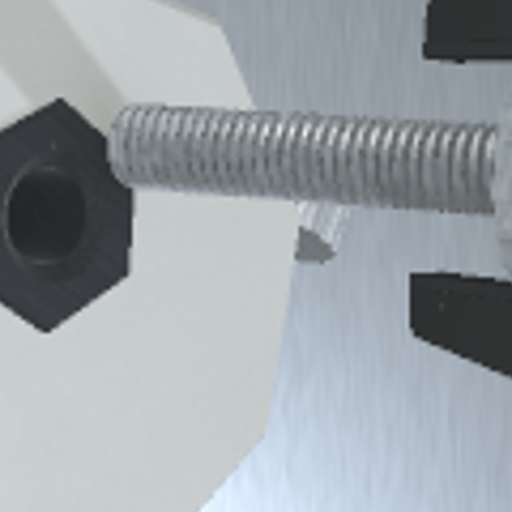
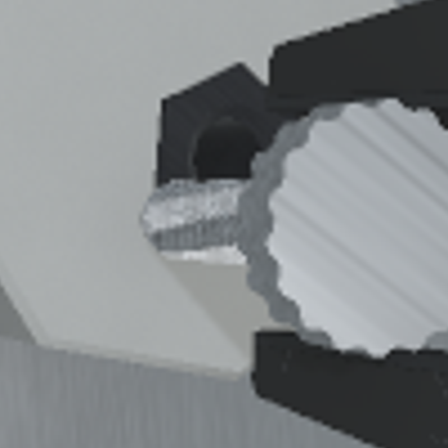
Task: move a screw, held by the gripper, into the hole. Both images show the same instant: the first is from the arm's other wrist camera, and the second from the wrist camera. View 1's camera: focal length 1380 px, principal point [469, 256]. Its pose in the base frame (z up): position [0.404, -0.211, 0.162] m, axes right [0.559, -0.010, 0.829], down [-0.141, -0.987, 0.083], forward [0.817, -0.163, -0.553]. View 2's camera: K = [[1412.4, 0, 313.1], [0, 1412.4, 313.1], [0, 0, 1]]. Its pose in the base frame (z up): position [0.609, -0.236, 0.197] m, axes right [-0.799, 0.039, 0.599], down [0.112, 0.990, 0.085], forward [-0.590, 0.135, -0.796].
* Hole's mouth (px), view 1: [58, 216]
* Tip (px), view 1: [132, 146]
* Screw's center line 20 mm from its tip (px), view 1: [282, 156]
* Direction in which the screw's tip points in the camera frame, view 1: [-0.92, -0.08, 0.38]
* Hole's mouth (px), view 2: [236, 160]
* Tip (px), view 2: [176, 219]
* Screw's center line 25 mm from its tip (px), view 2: [251, 222]
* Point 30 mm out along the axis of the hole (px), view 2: [378, 160]
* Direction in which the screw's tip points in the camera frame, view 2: [-0.43, -0.07, 0.90]
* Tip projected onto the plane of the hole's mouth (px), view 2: [172, 219]
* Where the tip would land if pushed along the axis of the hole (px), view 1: [126, 145]
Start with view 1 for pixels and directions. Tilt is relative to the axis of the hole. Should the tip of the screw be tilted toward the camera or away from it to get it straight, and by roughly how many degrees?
Away from the camera, 12°
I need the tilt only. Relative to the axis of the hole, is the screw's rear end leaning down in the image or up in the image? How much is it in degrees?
0°
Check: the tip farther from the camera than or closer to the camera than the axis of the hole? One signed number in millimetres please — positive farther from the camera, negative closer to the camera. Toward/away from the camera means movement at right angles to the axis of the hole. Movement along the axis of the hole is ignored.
9.1
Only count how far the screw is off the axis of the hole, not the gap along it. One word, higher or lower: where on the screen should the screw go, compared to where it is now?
lower
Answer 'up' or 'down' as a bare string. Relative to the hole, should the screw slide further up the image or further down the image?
down
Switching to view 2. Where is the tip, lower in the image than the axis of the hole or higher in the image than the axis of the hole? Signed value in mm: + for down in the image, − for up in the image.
7.9
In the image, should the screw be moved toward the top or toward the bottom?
Top
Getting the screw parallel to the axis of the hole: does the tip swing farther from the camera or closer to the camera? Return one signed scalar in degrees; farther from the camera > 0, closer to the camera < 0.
-12
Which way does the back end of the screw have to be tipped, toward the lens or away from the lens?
Away from the lens
